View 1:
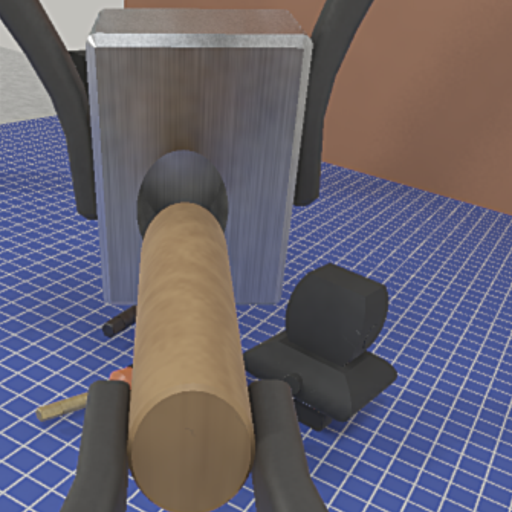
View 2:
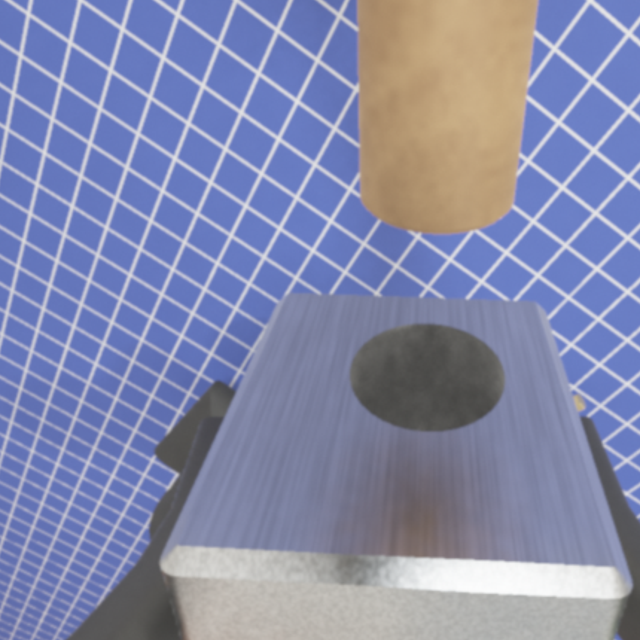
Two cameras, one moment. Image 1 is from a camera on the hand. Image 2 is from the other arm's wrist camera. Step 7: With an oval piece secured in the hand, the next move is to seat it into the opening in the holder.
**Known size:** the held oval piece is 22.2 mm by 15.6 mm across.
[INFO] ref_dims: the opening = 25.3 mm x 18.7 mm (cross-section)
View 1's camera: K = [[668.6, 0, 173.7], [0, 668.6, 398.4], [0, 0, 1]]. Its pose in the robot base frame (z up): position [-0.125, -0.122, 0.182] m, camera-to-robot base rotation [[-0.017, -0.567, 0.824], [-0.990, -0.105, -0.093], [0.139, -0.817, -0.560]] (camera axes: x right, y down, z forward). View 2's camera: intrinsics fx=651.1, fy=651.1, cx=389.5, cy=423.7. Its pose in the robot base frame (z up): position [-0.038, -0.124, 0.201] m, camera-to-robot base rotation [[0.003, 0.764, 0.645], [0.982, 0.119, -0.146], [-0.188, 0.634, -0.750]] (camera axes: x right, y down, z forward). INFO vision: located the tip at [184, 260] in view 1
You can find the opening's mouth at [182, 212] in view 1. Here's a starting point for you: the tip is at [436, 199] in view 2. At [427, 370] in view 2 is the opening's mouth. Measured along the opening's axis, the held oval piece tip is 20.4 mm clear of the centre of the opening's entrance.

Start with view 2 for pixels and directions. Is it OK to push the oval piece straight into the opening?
Yes. It's lined up and straight, so guide it straight in.
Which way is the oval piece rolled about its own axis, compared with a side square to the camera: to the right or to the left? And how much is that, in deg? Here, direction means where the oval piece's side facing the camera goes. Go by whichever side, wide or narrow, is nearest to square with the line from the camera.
1° right
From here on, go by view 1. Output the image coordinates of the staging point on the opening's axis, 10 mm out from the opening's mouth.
[183, 234]
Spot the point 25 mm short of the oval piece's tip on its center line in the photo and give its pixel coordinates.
[186, 338]
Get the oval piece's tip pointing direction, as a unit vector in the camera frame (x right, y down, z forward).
[-0.01, -0.63, 0.77]
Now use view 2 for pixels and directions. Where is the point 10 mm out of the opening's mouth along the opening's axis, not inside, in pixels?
[431, 293]
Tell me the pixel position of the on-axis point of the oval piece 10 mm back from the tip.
[441, 91]
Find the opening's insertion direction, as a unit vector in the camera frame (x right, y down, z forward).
[-0.01, 0.81, 0.58]
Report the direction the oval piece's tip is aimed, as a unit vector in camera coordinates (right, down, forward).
[-0.01, 0.81, 0.58]
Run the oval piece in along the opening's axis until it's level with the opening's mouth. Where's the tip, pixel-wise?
[427, 370]
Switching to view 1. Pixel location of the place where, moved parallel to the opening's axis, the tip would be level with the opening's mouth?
[182, 212]
